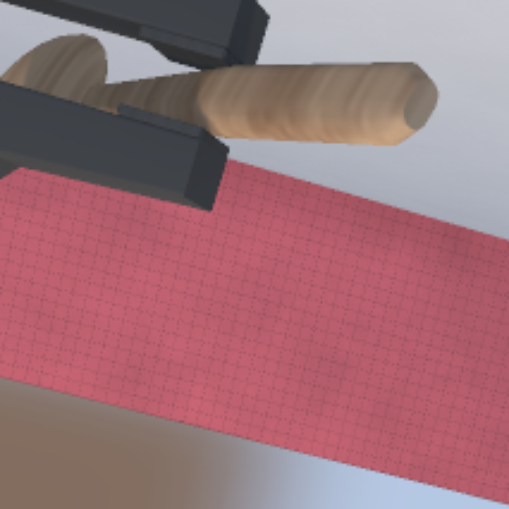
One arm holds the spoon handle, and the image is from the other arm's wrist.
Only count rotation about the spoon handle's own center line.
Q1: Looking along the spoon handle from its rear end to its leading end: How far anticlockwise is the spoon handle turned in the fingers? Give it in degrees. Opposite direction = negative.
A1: 18

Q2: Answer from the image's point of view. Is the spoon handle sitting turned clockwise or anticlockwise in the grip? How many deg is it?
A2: clockwise, 18°
